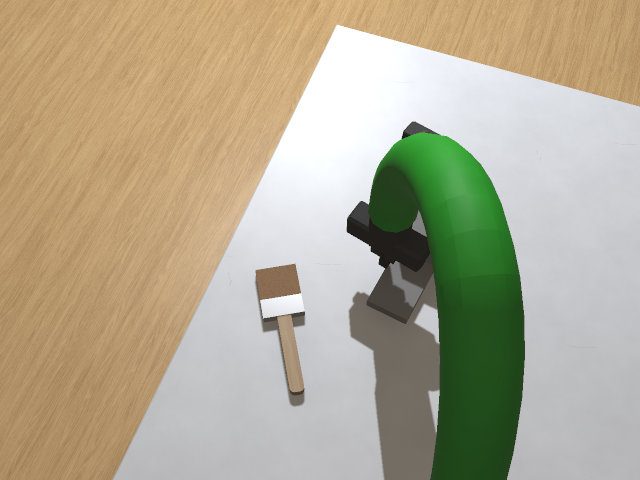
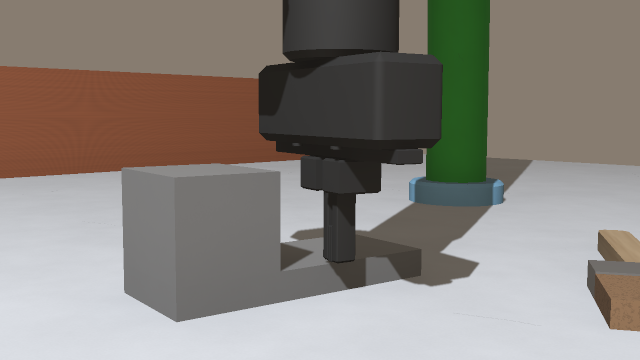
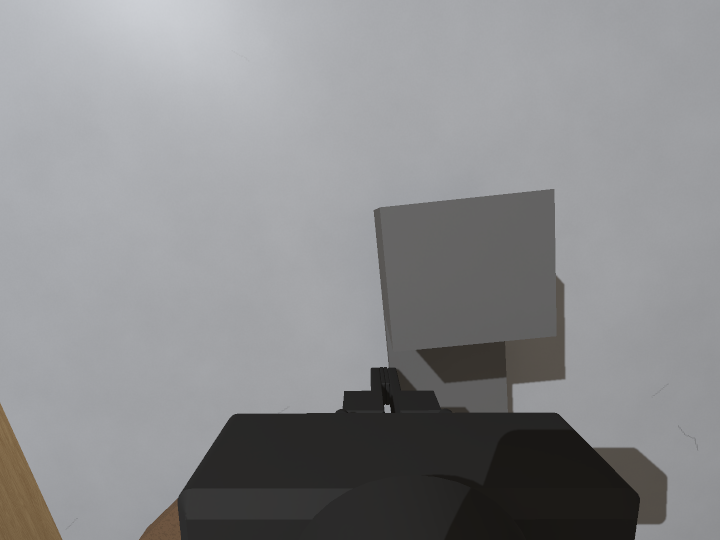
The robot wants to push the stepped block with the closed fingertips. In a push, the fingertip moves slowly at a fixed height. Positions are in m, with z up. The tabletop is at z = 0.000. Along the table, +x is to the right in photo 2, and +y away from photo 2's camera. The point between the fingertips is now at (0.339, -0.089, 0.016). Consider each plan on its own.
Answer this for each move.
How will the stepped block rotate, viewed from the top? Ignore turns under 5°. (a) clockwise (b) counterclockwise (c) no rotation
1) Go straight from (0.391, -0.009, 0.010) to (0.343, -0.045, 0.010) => c
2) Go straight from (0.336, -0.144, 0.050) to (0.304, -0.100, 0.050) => c
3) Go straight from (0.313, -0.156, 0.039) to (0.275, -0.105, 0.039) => a
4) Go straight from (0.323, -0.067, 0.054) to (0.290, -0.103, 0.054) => a
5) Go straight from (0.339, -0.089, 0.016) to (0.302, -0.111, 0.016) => a
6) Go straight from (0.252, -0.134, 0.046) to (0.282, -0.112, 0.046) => b
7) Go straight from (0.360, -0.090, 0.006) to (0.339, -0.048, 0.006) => b
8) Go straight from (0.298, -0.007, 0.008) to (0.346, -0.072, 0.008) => a
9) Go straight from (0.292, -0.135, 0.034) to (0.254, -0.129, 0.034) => a
